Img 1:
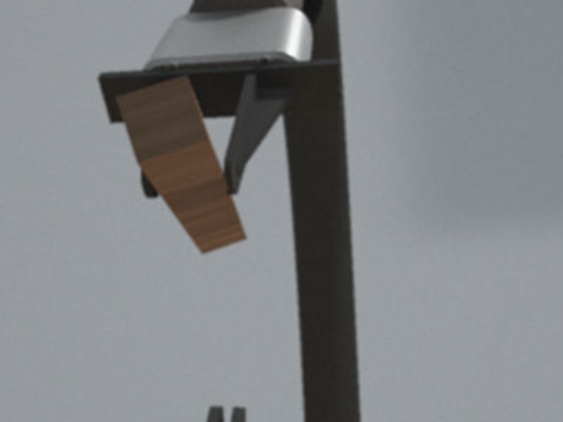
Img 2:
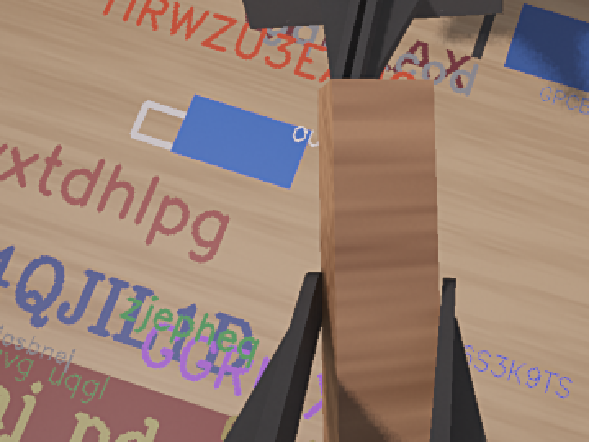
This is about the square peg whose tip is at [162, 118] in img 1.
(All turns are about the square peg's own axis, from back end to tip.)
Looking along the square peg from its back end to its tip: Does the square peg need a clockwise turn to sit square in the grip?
no
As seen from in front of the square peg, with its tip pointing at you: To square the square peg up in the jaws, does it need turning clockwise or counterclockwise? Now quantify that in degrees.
clockwise, 19 degrees
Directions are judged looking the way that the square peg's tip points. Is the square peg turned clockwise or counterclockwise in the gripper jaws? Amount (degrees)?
clockwise, 19 degrees
